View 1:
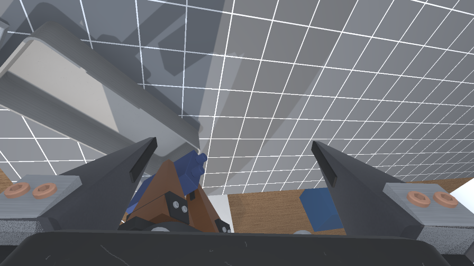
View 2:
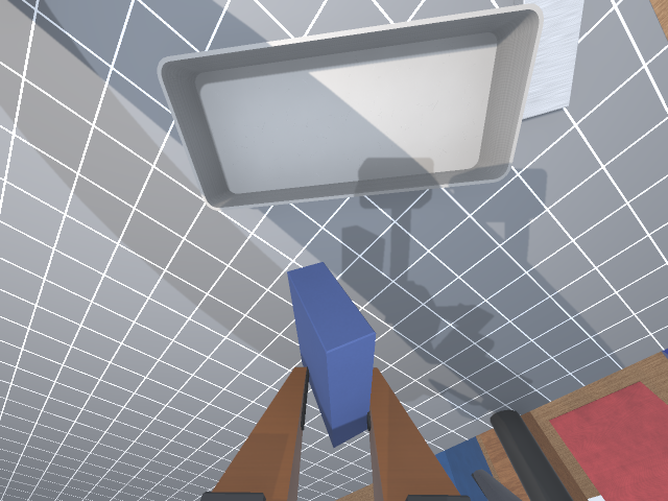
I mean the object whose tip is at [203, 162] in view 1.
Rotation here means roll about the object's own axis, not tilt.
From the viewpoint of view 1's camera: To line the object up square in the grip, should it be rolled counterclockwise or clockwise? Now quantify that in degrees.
counterclockwise, 25°
